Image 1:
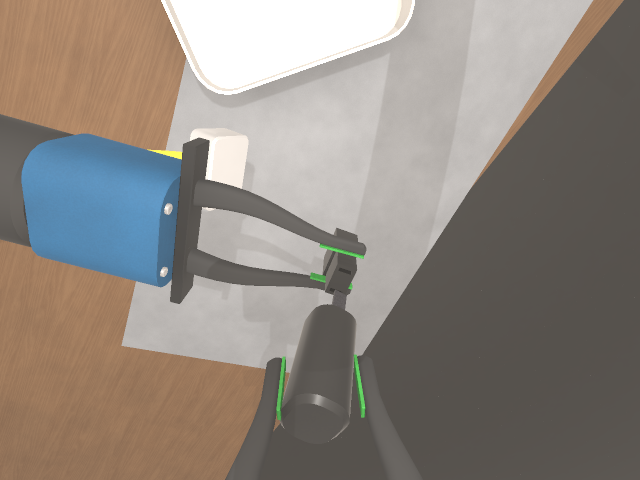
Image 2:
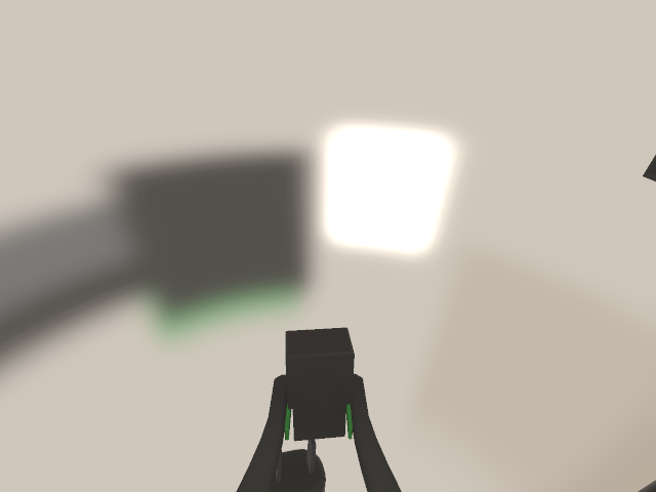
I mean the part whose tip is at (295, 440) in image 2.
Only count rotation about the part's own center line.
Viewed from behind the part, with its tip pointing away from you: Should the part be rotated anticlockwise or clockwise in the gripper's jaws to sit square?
anticlockwise
